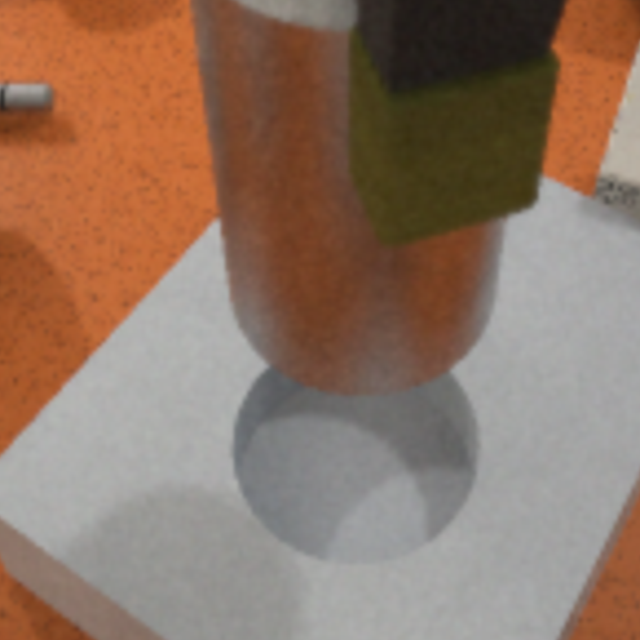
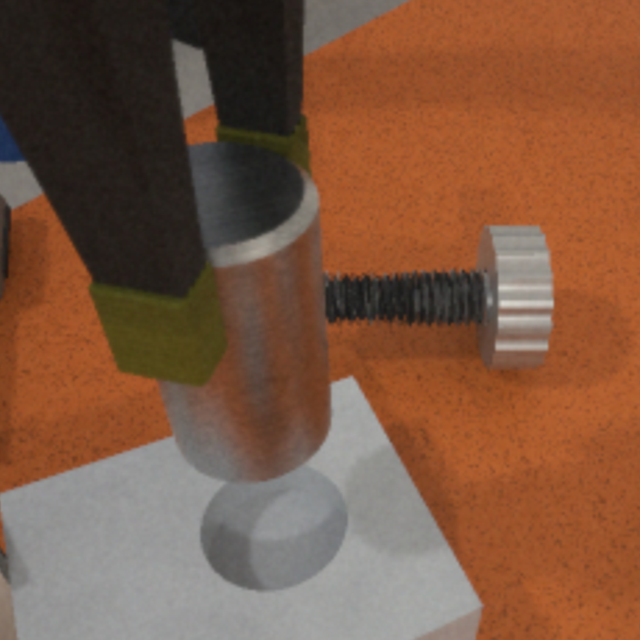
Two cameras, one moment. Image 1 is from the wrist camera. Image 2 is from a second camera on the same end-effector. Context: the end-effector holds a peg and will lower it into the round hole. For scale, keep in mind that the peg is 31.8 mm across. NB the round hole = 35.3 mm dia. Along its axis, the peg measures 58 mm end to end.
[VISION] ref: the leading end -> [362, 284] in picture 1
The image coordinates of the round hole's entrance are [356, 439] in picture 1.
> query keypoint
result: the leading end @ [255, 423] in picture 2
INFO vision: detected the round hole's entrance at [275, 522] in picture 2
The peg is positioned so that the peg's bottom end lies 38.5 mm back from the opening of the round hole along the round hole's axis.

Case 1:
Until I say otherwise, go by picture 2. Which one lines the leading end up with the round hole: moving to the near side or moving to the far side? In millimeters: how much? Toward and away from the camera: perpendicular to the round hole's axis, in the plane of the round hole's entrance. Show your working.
Picture 2: leading end at [255, 423], round hole at [275, 522]
Picture 1: leading end at [362, 284], round hole at [356, 439]
Let g be the gap along the axis, d the offset away from picture 2's camera, and s the offset to the right in picture 2
s ≈ -0.3 mm
In picture 2 it looks 20.6 mm out along the axis: 0.52 g + 0.86 d = 20.6
In picture 1 it looks 17.5 mm out along the axis: 0.46 g - 0.6 d - 0.65 s = 17.5
Solving: g = 38.5 mm, d = 0.7 mm
Answer: 0.7 mm to the near side
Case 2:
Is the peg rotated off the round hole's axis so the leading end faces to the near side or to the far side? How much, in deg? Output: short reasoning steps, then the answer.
If it were straight, the peg would be seen about 39° from end-on
It's seen about 38° from end-on
Its top leans 39 - 38 = 1° to the near side, so its leading end points to the far side
Answer: 1° to the far side
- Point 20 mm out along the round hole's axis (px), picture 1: [356, 364]
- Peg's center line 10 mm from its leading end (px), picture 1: [362, 232]
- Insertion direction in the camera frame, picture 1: [-0.01, 0.72, 0.70]
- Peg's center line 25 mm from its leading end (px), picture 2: [240, 340]
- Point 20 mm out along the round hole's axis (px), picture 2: [266, 476]
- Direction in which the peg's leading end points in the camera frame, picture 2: [-0.07, 0.70, 0.71]
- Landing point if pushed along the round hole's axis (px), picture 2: [273, 519]
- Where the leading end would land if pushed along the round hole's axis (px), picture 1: [361, 441]
